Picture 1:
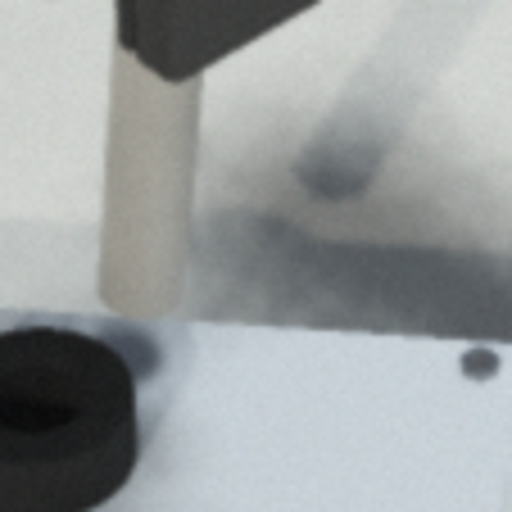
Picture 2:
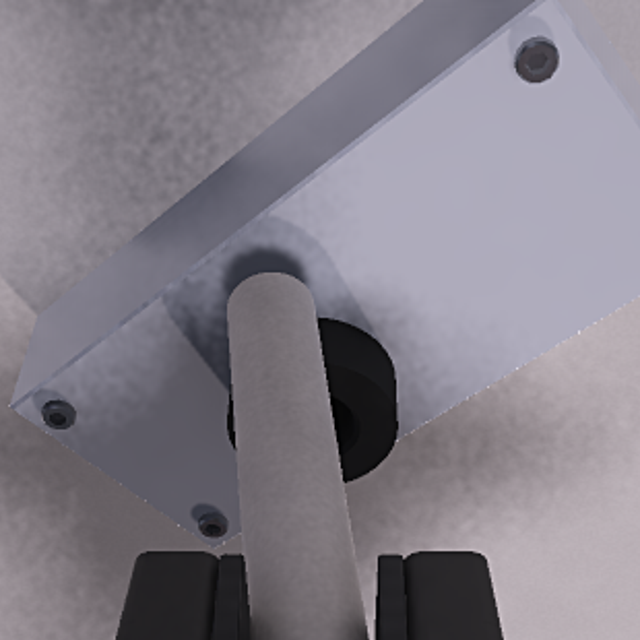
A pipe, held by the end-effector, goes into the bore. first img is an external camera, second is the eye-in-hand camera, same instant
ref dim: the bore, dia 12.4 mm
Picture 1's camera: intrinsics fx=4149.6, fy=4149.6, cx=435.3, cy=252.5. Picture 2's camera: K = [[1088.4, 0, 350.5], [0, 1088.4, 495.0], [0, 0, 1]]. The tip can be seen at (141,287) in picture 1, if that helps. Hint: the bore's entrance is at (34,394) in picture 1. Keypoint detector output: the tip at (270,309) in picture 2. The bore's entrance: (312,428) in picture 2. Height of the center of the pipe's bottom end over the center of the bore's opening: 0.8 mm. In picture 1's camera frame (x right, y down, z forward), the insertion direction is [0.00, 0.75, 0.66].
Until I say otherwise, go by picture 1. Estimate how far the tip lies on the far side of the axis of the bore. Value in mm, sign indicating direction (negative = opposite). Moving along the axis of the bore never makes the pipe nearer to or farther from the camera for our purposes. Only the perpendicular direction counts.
17.3
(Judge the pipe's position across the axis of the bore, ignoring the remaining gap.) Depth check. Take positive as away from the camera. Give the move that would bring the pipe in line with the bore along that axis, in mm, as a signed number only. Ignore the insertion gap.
-17.3
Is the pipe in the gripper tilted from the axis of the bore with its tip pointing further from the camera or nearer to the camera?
further
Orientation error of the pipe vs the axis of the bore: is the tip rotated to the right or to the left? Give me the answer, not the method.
left
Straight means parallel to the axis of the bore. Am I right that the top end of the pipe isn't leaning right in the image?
No
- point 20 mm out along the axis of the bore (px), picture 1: (23,274)
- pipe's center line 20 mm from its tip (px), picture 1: (149,175)
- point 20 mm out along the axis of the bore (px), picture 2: (310,531)
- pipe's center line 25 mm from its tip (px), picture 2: (285,436)
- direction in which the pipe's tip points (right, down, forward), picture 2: [-0.12, -0.70, 0.70]
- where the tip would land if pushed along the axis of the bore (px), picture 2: (271,305)
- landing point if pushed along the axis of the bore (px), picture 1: (142,292)
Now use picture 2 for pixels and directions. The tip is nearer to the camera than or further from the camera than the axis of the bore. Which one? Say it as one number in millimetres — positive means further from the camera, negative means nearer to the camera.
-21.6
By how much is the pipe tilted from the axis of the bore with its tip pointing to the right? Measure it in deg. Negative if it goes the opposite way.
-6
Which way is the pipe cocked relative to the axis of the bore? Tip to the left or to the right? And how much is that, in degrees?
left, 6°
